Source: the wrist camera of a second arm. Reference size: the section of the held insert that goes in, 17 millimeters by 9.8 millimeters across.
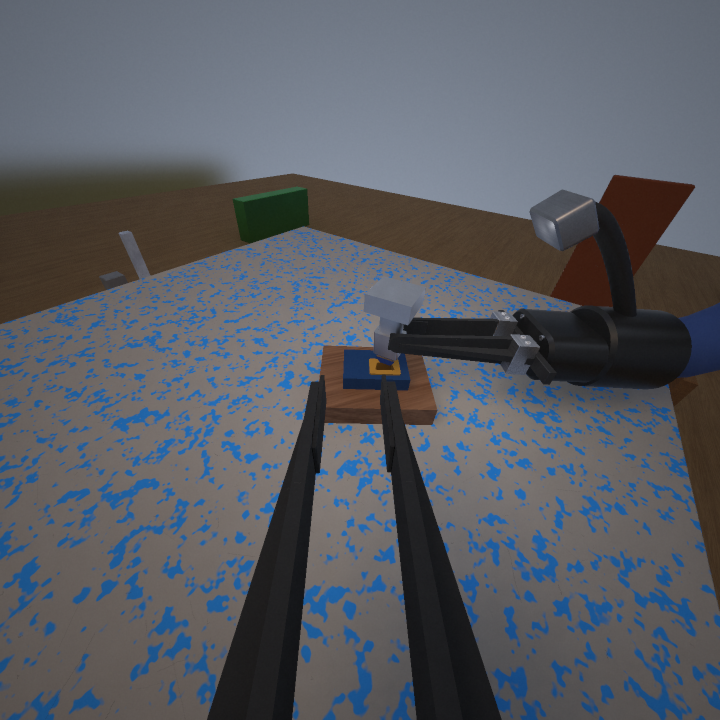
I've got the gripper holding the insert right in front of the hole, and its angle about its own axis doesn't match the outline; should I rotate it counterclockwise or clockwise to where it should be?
Rotate it 27° counterclockwise.

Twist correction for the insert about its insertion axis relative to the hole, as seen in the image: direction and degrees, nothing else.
counterclockwise 27°

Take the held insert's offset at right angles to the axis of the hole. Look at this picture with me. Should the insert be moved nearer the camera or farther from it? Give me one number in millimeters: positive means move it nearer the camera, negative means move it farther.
+3.7 mm

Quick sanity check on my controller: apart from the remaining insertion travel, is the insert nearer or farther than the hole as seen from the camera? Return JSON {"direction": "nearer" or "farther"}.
{"direction": "farther"}
